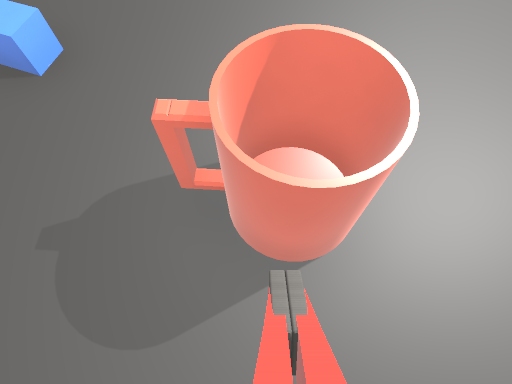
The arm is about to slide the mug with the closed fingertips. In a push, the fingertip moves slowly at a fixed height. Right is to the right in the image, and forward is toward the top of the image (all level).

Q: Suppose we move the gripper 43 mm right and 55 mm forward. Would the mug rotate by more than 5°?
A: Yes.

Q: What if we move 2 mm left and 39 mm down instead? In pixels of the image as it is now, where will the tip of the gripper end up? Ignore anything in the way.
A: (275, 303)

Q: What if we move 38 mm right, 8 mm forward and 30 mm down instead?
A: (360, 284)

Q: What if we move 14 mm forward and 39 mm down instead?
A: (278, 274)

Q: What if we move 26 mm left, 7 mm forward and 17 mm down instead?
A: (223, 280)

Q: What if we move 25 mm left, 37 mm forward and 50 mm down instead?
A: (232, 237)

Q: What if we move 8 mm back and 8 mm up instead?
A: (286, 308)

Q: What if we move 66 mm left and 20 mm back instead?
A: (106, 345)
